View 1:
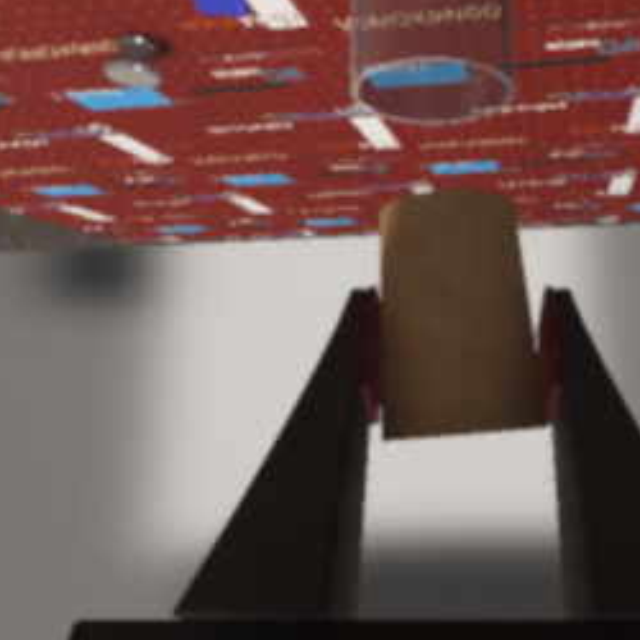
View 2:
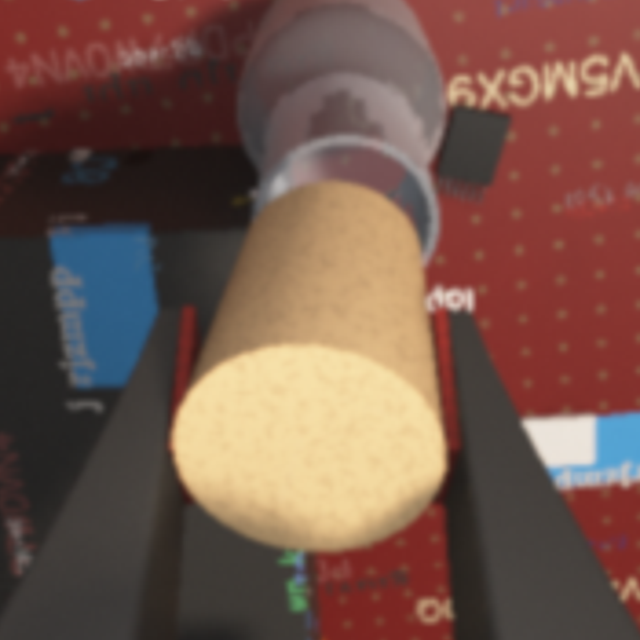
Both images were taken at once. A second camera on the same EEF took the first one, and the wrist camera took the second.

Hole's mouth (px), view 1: (433, 94)
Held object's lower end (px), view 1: (447, 213)
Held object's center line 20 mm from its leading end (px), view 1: (455, 319)
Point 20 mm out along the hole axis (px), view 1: (434, 199)
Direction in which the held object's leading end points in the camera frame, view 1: [-0.08, -0.96, 0.26]
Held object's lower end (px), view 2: (332, 261)
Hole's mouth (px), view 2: (345, 225)
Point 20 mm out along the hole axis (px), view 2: (347, 278)
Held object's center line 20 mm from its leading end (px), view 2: (321, 344)
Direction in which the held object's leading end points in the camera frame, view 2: [0.08, -0.51, 0.85]
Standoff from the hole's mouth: 22 mm
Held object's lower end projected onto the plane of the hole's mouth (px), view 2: (331, 204)
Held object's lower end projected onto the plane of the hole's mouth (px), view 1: (446, 102)
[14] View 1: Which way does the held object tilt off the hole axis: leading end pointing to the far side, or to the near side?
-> Far side
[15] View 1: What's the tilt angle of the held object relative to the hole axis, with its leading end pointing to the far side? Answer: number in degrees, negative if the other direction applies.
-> 6
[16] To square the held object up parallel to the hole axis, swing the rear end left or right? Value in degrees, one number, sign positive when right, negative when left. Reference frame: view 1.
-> -4
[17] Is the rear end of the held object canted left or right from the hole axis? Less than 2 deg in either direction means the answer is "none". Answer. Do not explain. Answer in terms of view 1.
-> Right
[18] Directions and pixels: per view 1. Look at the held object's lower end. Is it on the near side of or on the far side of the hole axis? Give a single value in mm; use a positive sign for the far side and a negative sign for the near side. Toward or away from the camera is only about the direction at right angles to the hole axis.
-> 4
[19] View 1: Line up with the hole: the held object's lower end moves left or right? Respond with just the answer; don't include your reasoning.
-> Left
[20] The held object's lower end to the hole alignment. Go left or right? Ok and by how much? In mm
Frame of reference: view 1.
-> Left, 2 mm
